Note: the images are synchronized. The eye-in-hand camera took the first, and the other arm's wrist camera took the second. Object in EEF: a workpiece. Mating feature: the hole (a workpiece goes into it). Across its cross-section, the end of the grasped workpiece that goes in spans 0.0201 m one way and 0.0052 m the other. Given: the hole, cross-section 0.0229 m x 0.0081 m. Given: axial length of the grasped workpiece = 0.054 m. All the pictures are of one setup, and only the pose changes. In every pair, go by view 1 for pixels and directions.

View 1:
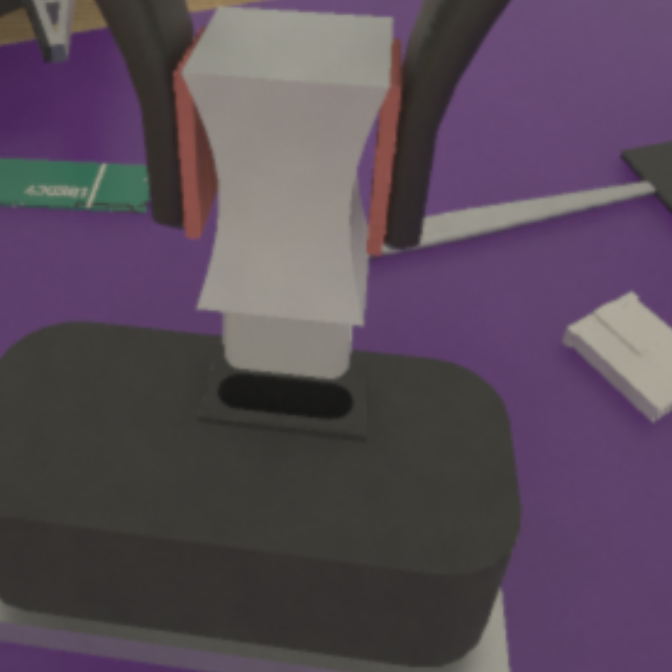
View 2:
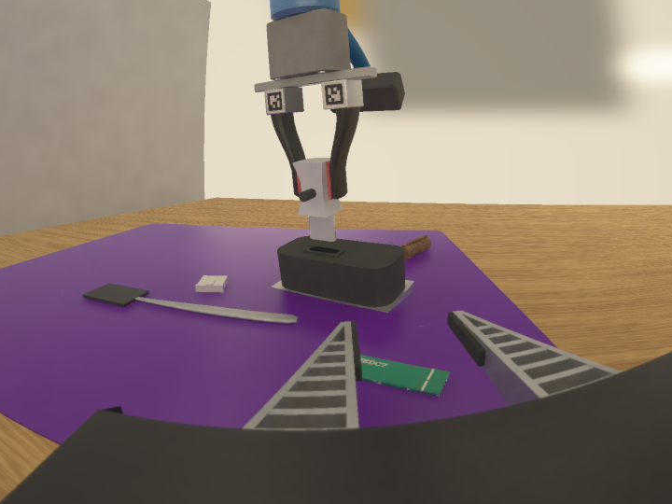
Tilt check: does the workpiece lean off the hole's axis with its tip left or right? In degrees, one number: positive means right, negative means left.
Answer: 0
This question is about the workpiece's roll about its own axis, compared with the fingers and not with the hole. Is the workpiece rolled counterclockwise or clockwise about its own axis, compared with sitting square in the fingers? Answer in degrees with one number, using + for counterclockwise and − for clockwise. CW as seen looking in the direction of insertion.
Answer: 0
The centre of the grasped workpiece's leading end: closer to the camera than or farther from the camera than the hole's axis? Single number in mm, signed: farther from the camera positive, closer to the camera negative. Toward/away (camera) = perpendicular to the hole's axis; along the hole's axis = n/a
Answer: 0.0
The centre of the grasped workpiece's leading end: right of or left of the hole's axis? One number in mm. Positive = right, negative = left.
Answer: 0.0
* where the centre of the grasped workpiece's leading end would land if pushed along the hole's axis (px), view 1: [285, 395]

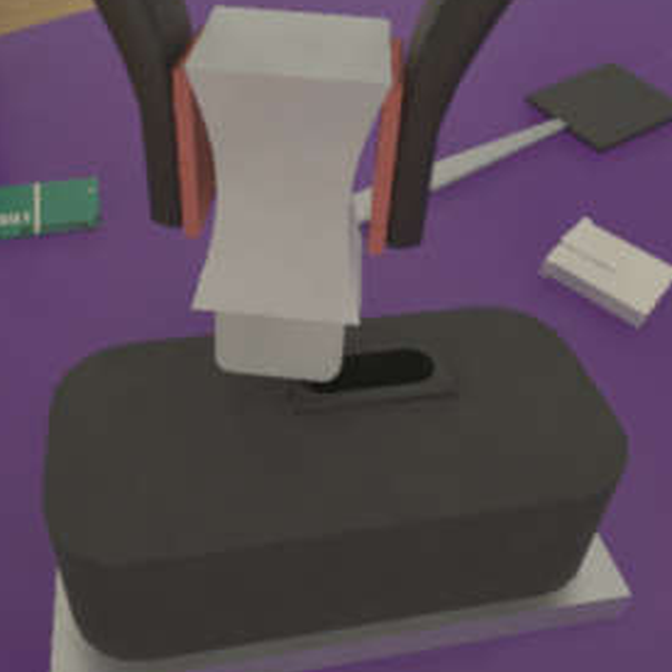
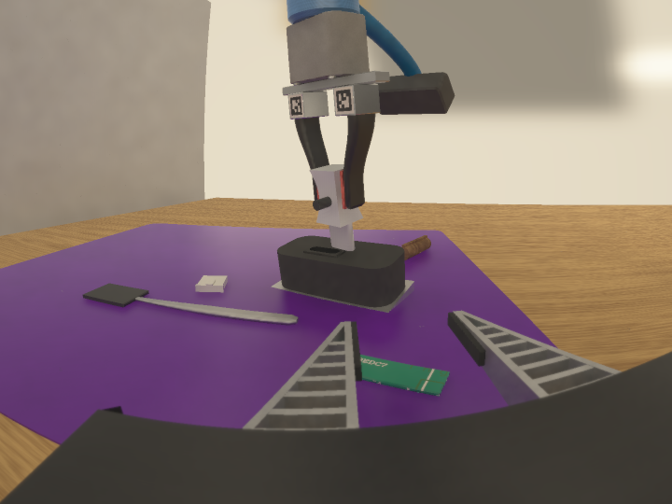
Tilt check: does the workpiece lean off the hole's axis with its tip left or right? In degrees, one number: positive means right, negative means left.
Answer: -1
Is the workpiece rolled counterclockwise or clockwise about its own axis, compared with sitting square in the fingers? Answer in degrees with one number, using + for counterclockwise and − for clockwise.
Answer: 2
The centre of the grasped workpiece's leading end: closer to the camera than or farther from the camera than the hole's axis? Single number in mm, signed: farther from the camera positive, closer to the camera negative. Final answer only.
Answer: -3.8
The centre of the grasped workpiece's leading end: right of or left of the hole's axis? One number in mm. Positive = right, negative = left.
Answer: -14.8
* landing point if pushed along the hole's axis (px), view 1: [276, 380]

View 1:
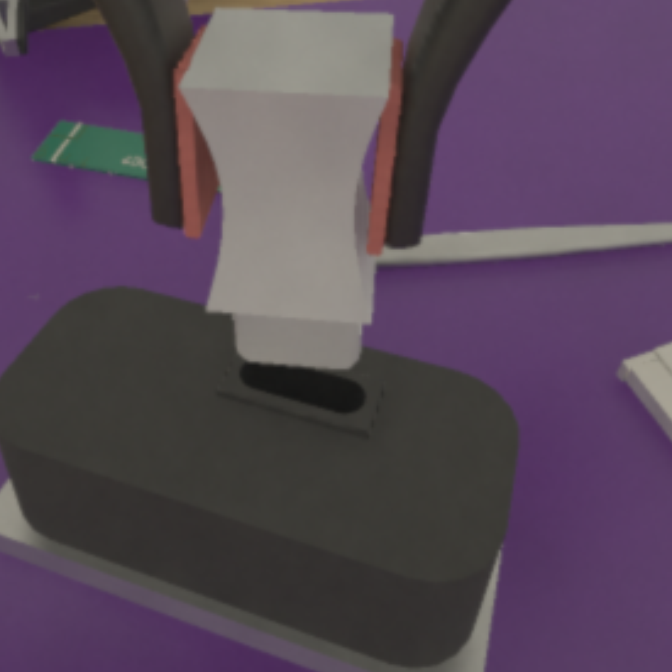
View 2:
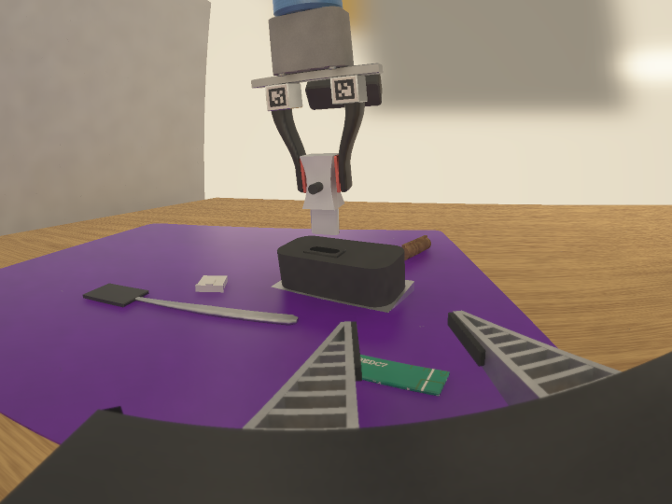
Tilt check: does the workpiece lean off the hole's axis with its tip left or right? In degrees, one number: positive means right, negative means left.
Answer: 2
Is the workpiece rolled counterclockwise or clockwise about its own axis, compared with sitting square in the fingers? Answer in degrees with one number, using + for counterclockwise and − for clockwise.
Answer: 0
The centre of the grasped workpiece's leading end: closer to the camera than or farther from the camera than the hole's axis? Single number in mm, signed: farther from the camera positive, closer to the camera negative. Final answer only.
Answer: -3.2
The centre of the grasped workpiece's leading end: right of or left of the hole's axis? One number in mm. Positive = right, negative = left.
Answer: -0.9
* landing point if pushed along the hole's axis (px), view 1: [296, 398]

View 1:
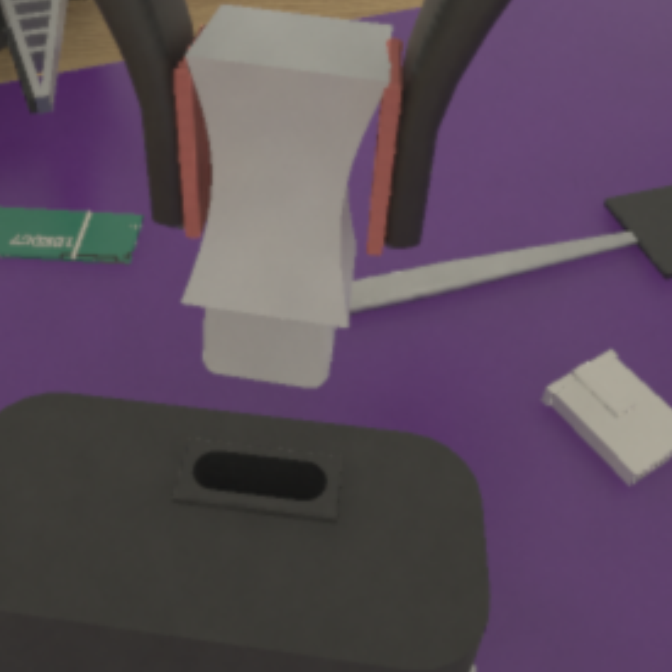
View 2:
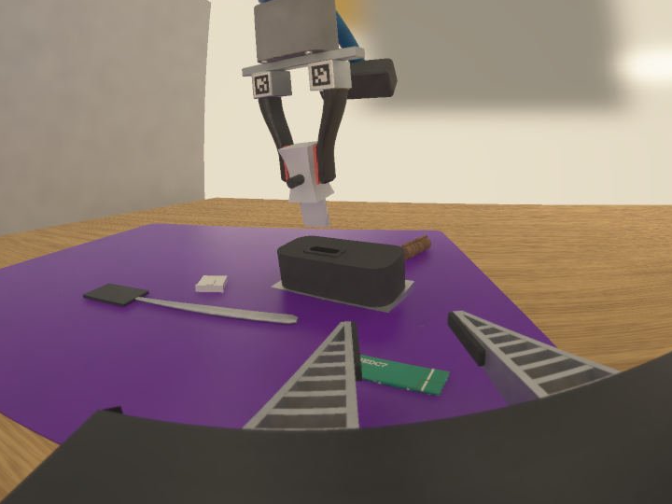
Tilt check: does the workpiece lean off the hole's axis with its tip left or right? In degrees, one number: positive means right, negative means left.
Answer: -4
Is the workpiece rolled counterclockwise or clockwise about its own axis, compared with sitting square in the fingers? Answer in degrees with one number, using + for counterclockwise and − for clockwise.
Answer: 0
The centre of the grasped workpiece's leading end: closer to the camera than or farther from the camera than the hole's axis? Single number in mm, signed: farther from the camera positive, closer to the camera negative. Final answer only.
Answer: 5.5
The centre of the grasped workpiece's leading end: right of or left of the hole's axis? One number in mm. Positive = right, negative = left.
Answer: 0.9
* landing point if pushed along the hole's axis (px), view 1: [264, 448]

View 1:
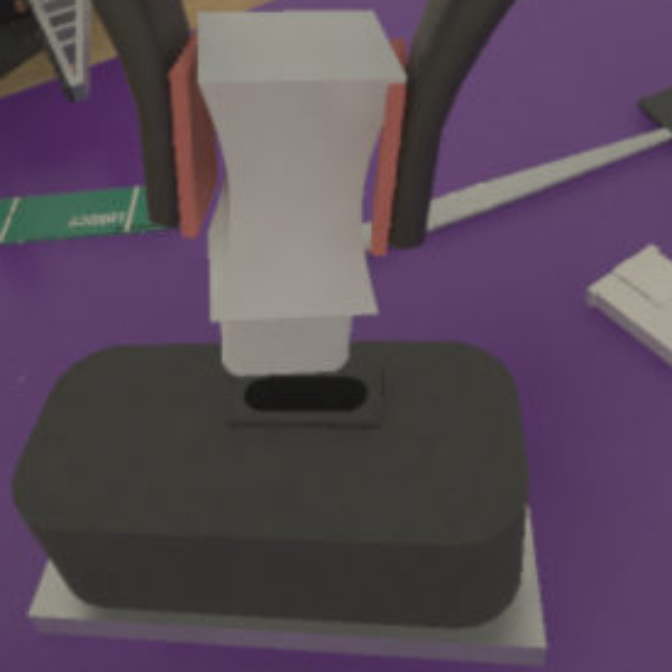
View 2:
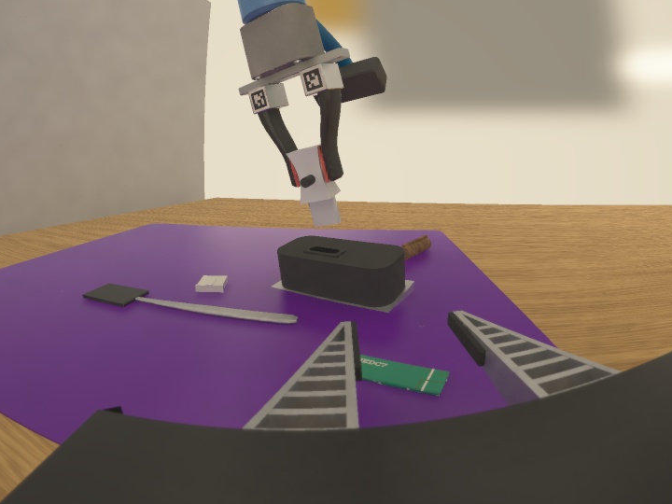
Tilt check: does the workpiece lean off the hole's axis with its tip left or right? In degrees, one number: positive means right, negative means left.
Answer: -10
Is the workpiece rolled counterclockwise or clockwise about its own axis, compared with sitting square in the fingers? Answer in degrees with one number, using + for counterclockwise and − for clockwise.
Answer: 13
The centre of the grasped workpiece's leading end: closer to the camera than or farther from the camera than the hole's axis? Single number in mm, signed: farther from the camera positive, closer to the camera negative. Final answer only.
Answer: -6.8
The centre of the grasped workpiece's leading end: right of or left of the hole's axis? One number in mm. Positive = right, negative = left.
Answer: -2.1
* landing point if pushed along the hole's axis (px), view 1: [299, 426]

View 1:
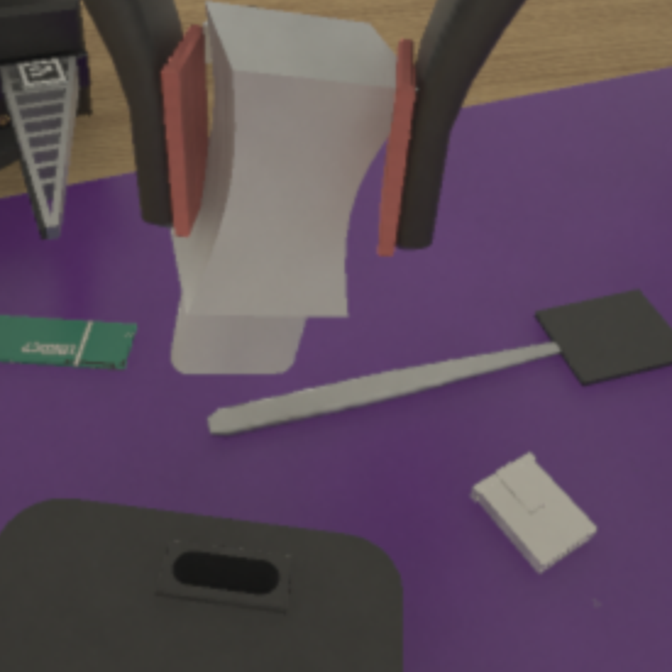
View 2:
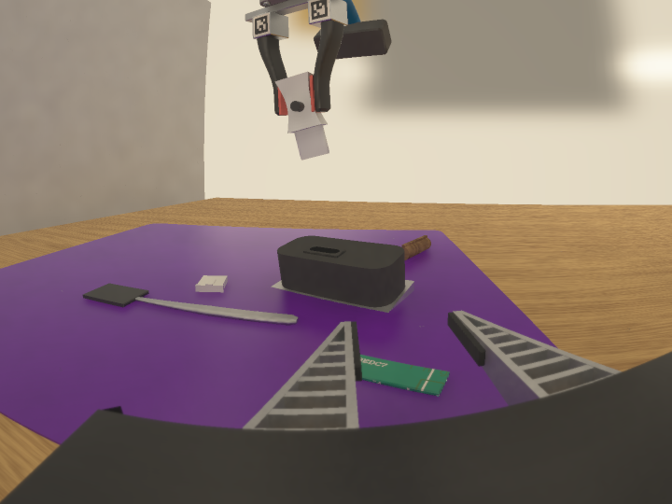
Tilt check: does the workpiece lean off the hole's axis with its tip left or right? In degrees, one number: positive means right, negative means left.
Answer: -11
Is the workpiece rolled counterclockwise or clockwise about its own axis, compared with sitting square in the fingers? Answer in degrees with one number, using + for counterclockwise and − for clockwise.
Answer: 21
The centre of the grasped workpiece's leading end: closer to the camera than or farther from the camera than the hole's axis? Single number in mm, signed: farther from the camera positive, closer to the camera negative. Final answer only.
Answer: -4.5
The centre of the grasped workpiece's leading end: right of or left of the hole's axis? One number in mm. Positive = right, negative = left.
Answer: 2.0
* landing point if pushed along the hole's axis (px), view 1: [235, 591]
